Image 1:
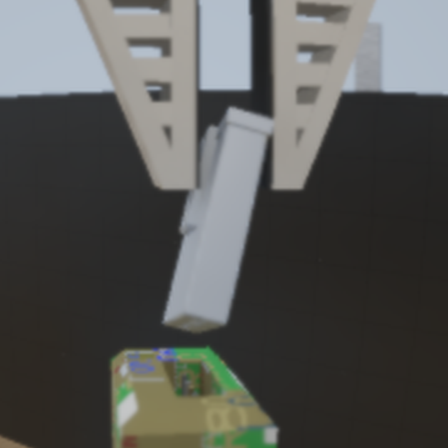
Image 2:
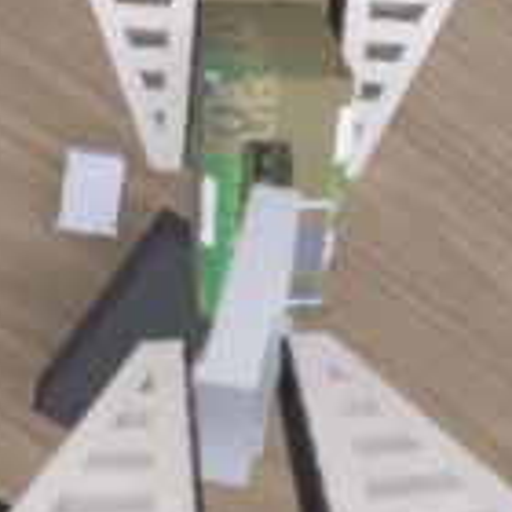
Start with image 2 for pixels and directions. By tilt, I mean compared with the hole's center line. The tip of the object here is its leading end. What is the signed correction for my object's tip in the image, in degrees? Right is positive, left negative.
-19°

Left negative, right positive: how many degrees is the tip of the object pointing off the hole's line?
19°

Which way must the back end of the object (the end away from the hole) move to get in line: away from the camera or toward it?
Toward it
